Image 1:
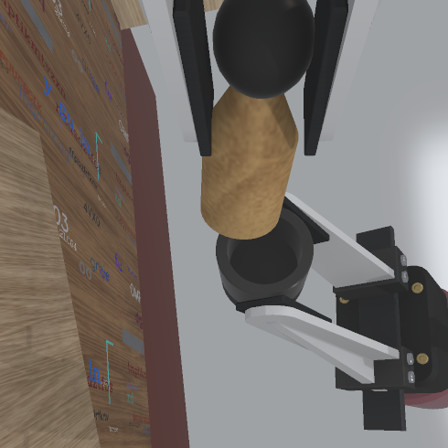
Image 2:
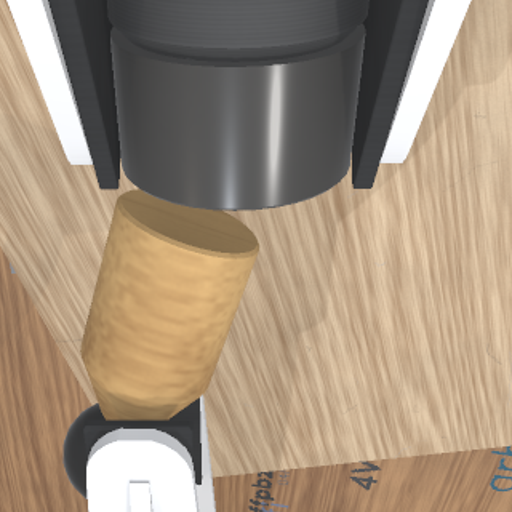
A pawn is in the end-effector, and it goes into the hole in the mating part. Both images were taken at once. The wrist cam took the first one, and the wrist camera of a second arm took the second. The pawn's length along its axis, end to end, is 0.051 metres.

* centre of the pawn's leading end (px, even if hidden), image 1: (240, 210)
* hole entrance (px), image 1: (264, 248)
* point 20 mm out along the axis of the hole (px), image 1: (266, 215)
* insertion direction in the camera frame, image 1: [0.05, 0.22, 0.97]
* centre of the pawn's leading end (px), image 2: (190, 219)
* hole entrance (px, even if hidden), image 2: (235, 162)
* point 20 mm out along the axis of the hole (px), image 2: (233, 306)
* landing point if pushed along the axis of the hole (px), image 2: (188, 142)
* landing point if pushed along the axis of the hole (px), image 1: (241, 228)
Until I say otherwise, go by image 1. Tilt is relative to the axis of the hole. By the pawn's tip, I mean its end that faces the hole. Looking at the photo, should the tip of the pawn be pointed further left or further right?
It should be pointed further right.
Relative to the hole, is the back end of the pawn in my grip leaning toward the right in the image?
Yes
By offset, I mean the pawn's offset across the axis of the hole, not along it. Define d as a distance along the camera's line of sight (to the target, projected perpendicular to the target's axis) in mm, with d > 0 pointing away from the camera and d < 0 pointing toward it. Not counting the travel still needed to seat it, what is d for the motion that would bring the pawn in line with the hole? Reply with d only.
-6
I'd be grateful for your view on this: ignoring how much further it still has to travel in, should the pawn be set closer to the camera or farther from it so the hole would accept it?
closer
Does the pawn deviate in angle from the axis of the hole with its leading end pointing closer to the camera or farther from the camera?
closer
